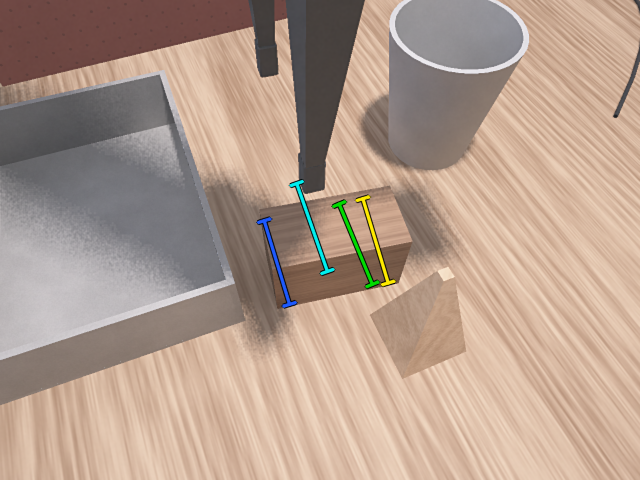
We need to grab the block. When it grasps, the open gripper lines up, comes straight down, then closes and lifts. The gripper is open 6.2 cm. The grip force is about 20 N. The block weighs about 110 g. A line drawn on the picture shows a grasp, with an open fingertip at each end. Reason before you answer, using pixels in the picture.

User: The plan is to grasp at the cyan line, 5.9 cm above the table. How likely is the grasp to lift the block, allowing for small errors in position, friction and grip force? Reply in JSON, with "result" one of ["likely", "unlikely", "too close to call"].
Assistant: Open fingertips: (296, 183) and (327, 271)
Way in: clear.
Between the pads: nothing. They close 0.8 cm short of it.
Answer: {"result": "unlikely"}
